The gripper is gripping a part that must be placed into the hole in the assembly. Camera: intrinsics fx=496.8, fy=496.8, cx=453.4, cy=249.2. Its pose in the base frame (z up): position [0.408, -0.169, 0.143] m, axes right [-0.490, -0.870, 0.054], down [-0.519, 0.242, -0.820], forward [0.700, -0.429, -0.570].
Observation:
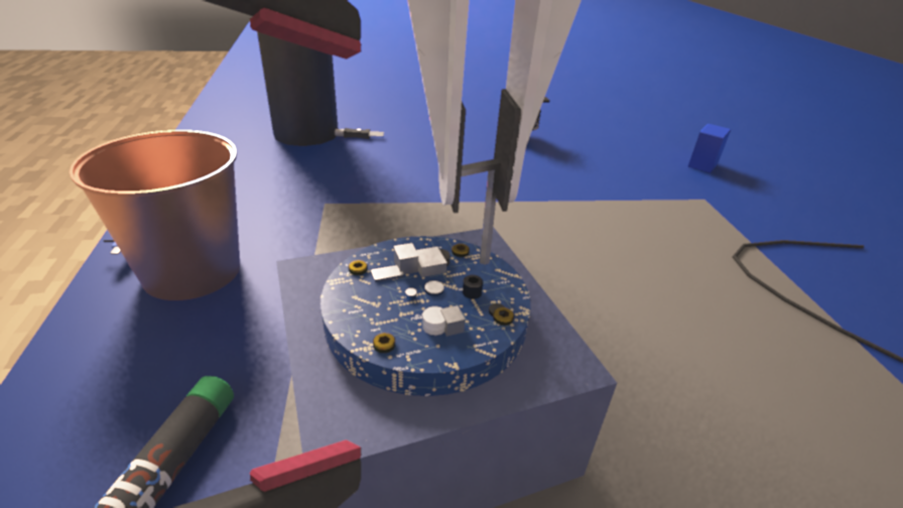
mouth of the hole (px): (473, 280)
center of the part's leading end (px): (484, 262)
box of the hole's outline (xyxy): [467, 276, 478, 283]
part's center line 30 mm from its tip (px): (492, 183)
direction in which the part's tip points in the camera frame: [-0.05, 0.83, 0.56]
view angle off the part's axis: 55°
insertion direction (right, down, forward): [-0.05, 0.82, 0.57]
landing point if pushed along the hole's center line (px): (483, 269)
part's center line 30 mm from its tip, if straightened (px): (493, 184)
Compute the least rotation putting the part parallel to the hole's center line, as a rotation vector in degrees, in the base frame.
[0, -1, 0]
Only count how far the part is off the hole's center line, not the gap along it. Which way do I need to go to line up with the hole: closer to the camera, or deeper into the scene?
Closer to the camera.
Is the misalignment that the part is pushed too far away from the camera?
Yes
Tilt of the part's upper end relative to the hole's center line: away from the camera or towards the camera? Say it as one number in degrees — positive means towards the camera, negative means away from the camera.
-1
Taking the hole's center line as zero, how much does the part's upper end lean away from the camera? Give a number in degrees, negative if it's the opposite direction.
+1
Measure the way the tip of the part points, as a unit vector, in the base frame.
[-0.02, 0.00, -1.00]
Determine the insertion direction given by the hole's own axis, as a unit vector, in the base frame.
[0.00, 0.00, -1.00]
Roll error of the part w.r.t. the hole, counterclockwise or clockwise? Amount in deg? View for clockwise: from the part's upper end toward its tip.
Unclear from this view: probably between 3° counterclockwise and 37° counterclockwise. I'd look again from closer, or from another side.
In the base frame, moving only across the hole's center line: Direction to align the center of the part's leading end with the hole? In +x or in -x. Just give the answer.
-x
